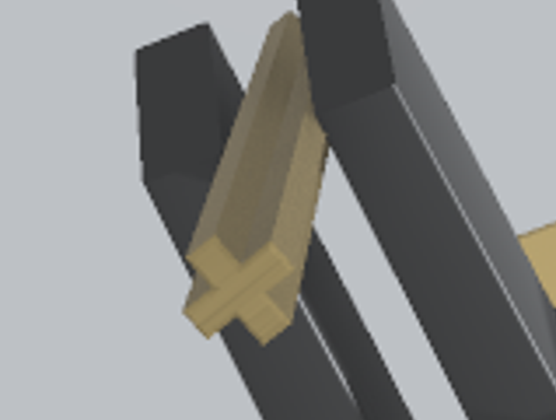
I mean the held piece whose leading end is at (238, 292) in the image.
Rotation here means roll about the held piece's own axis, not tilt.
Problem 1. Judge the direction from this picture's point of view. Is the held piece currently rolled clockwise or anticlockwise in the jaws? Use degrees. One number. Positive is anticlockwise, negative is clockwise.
18
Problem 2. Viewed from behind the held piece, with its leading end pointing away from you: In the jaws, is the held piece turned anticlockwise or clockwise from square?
clockwise
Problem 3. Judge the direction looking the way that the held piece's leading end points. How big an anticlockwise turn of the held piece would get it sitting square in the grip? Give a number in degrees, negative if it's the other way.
18
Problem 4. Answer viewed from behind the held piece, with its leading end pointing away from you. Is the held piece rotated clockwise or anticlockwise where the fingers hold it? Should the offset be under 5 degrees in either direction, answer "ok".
clockwise
